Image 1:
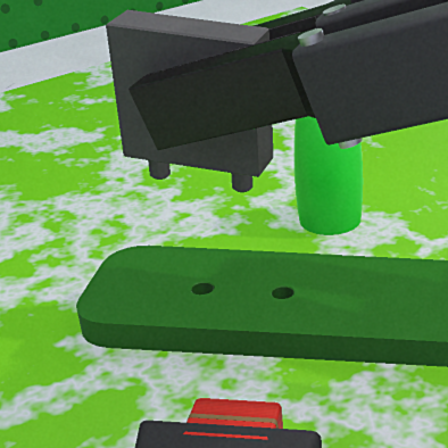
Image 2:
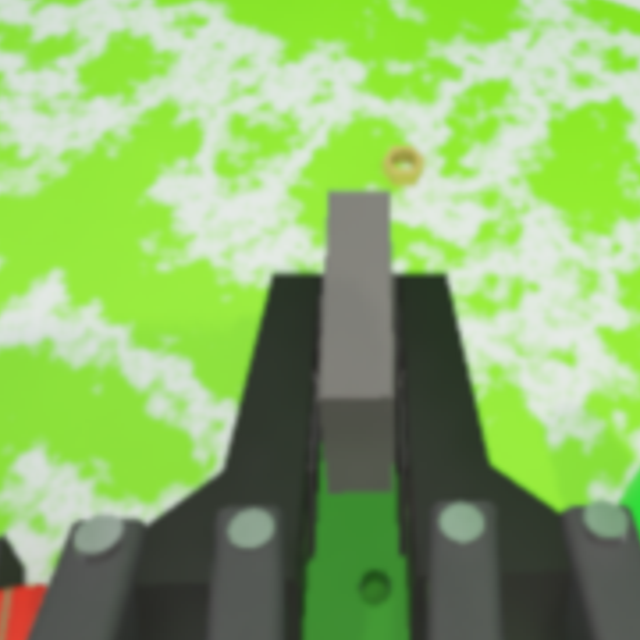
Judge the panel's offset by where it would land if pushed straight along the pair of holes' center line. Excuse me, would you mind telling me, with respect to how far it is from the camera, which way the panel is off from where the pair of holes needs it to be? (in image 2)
Too far from the camera
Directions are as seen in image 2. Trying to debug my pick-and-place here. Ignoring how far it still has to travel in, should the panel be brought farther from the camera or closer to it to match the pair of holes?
Closer
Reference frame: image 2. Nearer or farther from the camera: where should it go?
nearer
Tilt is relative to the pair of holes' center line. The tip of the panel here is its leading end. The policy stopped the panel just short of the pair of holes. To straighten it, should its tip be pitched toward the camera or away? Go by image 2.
Its tip should be pitched toward the camera.
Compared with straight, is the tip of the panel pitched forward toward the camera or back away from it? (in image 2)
The tip is pitched back away from the camera.
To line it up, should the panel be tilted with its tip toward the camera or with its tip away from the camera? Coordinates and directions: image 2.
Tilt it 2° with its tip toward the camera.
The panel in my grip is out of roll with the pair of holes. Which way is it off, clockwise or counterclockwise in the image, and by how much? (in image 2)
Clockwise, by 8°.
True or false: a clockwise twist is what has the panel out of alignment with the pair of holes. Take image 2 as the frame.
True
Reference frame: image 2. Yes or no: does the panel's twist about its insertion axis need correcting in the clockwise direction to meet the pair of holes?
No
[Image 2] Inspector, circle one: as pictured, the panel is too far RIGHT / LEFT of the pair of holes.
Left
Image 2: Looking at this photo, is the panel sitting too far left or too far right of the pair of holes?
It's sitting too far left.
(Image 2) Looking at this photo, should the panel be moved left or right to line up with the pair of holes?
It should be moved right.
